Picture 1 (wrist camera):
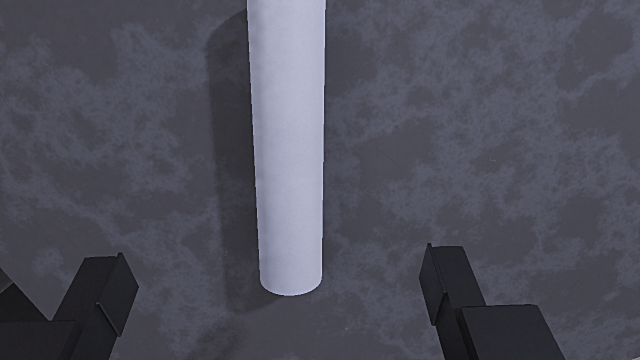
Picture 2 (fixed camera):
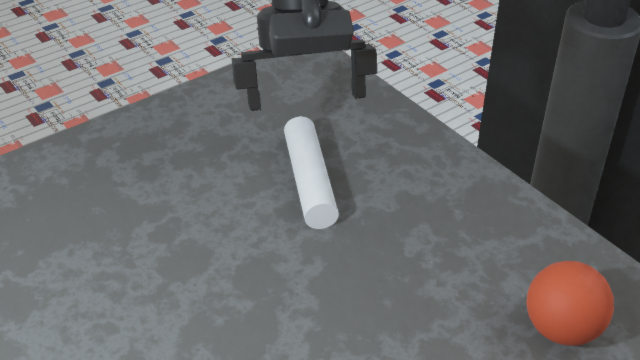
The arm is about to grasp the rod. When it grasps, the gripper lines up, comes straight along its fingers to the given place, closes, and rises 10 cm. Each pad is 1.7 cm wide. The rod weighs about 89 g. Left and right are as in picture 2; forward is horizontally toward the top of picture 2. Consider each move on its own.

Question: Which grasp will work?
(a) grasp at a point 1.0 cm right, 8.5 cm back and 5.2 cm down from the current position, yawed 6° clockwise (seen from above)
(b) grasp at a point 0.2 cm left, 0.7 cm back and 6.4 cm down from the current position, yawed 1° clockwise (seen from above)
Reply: (b)
